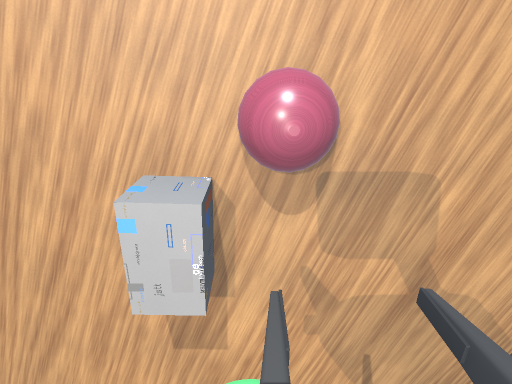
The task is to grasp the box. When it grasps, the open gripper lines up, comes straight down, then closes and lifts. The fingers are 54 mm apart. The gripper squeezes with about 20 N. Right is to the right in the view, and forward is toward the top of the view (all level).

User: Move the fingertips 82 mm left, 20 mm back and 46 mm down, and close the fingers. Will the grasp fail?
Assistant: No

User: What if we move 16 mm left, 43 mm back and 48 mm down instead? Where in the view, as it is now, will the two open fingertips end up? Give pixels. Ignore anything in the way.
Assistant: (245, 297) and (334, 295)

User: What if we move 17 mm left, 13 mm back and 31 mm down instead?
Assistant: (241, 273) and (346, 271)

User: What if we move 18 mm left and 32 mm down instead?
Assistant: (238, 251) and (347, 249)
